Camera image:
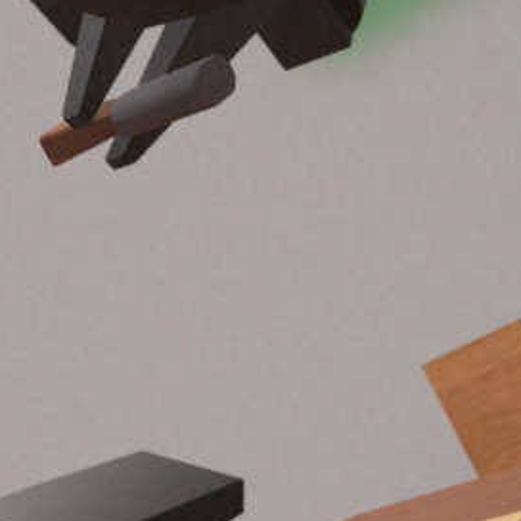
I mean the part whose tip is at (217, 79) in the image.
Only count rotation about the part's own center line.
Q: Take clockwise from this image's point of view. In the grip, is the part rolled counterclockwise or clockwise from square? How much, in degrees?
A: clockwise, 22°
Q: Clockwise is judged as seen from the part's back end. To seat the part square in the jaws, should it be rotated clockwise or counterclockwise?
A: clockwise
